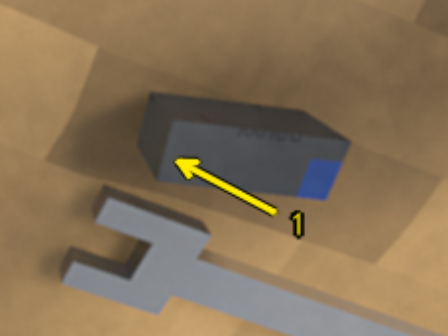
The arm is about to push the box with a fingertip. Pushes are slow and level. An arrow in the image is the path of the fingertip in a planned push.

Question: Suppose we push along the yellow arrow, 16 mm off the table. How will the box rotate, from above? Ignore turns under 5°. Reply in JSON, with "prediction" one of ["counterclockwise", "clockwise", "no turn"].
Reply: {"prediction": "clockwise"}
